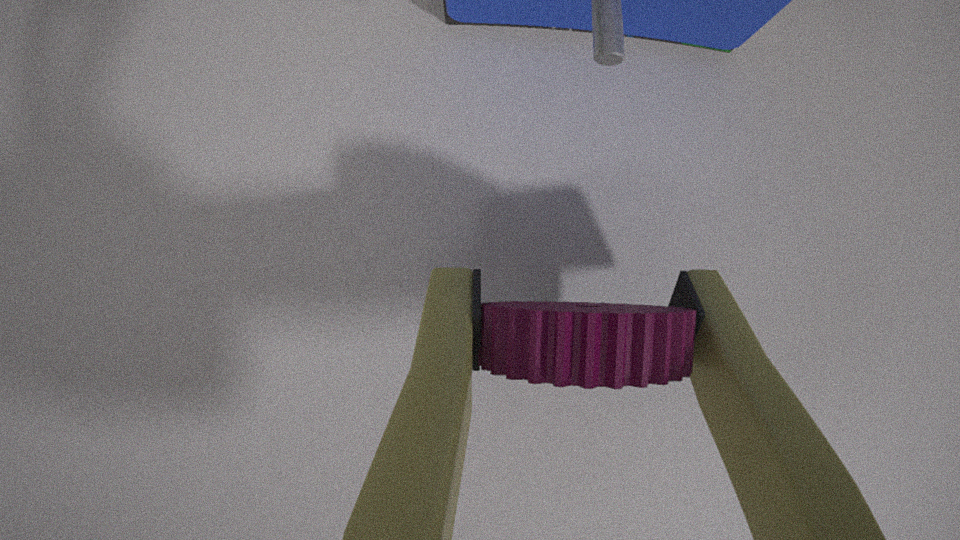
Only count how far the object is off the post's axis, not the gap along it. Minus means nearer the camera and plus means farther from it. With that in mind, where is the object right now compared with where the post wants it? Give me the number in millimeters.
+29.7 mm
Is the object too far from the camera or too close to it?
Too far from the camera, by 29.7 mm.
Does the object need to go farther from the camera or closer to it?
Closer to the camera, by 29.7 mm.
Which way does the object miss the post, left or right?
left
